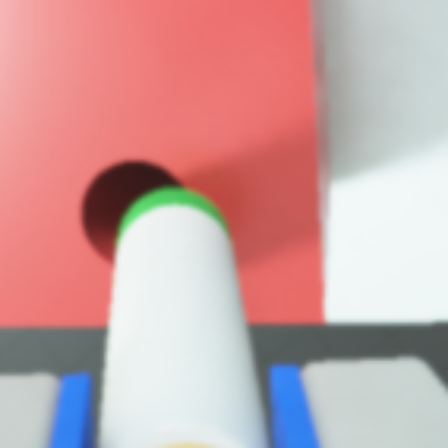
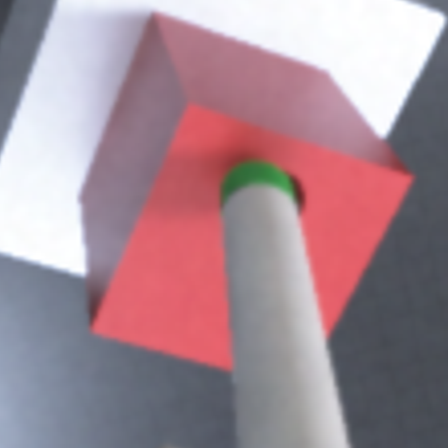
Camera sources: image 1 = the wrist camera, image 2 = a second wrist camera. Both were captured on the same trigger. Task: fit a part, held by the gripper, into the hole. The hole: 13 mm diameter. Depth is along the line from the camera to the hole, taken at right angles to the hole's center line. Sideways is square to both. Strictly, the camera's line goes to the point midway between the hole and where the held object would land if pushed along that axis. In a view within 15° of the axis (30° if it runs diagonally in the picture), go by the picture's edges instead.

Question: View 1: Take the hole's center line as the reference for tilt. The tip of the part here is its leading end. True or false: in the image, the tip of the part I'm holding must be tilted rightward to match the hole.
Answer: True

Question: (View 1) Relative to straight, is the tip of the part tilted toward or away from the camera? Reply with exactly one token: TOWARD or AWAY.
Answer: AWAY

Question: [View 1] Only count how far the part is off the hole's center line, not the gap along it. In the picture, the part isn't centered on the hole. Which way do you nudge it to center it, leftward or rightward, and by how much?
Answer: Leftward, 5.1 mm

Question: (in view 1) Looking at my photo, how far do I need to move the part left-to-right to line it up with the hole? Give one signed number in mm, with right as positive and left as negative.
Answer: -5.1 mm
